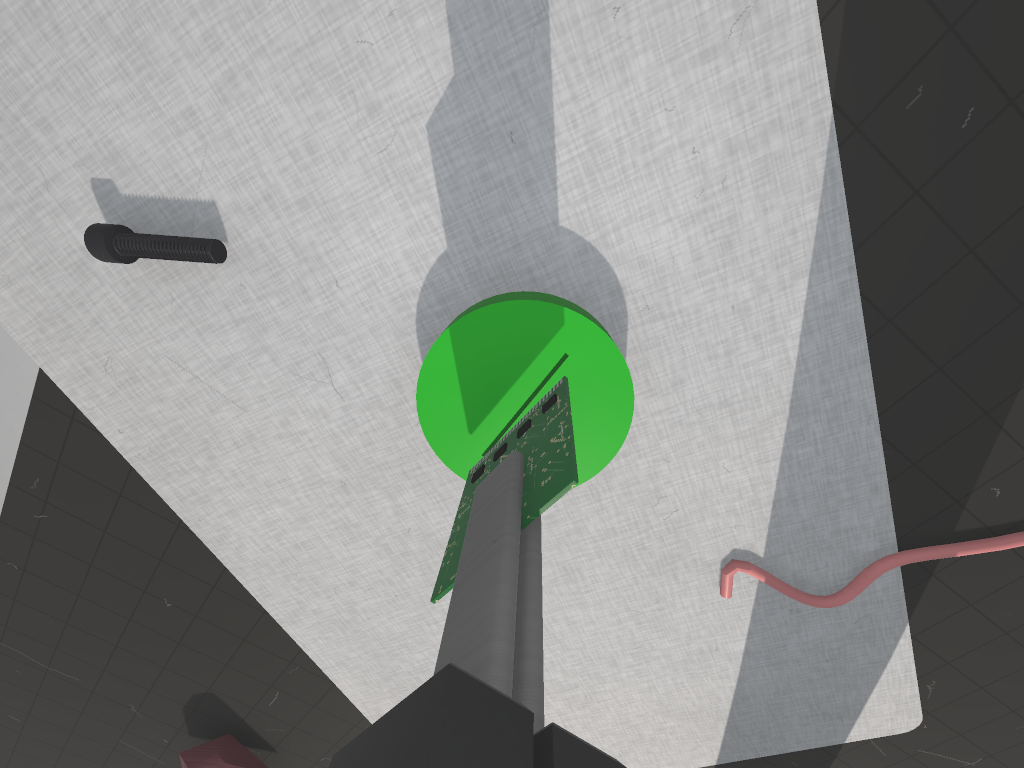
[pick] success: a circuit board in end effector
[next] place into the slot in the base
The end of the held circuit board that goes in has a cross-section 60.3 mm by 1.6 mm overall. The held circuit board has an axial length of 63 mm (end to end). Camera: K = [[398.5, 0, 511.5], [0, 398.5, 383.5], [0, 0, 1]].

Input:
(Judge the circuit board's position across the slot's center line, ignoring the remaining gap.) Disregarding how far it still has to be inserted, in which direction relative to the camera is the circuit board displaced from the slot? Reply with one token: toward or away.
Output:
away
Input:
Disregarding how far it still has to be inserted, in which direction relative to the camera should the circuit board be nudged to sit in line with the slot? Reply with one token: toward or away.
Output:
toward
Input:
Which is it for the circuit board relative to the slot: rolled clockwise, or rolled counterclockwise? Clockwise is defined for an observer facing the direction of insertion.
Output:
clockwise
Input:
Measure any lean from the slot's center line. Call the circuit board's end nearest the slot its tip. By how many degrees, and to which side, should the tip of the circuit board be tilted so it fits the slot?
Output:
2° to the left
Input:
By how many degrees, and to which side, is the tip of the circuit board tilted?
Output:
2° to the right
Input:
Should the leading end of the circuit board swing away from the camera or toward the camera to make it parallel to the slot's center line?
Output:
away
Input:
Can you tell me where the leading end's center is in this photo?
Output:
[515, 427]
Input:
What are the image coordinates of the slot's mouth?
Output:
[522, 408]
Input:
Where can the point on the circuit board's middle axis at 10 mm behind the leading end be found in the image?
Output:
[513, 440]
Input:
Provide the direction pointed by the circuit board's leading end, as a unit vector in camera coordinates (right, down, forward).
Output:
[0.09, -0.41, 0.91]
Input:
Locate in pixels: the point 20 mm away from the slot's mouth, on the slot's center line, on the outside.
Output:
[520, 431]
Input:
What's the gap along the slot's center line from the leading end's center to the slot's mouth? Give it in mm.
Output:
11 mm
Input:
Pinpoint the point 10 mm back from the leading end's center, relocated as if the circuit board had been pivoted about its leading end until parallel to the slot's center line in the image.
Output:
[513, 440]
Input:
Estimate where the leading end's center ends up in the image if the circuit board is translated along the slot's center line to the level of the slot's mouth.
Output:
[516, 415]
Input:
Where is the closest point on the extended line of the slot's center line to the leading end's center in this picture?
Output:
[521, 420]
